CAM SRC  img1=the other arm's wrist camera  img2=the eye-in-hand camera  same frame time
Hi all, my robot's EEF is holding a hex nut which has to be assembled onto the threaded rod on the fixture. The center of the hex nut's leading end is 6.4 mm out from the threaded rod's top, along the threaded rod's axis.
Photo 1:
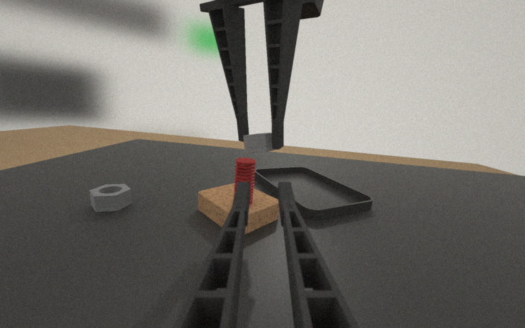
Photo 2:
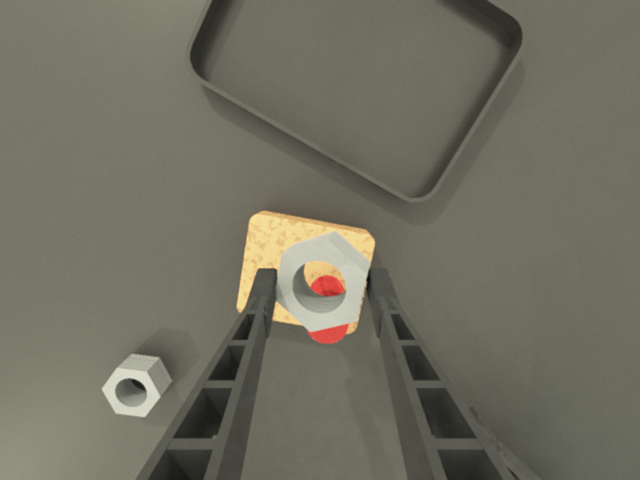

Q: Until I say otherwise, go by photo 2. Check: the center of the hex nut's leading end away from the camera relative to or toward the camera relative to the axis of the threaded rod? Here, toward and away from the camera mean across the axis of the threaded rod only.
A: Toward
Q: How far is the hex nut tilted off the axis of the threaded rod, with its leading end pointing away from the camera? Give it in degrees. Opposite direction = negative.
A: -2
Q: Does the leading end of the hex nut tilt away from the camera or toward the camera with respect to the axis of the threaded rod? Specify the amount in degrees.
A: Toward, 2°
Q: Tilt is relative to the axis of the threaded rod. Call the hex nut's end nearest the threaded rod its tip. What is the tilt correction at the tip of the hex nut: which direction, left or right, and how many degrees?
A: Left, 12°
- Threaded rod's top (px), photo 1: x=245, y=159
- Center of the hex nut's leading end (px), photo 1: x=261, y=150
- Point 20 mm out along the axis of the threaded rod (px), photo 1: x=247, y=139
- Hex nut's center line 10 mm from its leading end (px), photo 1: x=260, y=140
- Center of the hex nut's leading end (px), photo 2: x=327, y=273
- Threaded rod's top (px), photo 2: x=327, y=324
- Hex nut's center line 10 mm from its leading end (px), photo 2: x=322, y=281
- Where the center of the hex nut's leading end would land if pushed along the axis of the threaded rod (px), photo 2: x=327, y=269
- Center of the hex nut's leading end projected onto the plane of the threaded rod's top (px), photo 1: x=261, y=156
